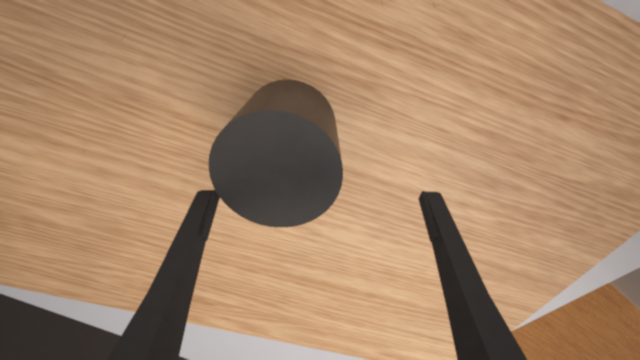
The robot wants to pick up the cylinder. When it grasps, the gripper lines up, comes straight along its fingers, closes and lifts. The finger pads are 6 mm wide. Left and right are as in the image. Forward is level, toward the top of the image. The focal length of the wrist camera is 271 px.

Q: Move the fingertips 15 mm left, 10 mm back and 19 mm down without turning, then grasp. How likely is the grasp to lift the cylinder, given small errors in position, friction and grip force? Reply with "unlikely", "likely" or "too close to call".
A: unlikely

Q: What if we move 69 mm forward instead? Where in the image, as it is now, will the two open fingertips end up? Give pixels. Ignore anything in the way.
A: (178, 17) and (459, 20)
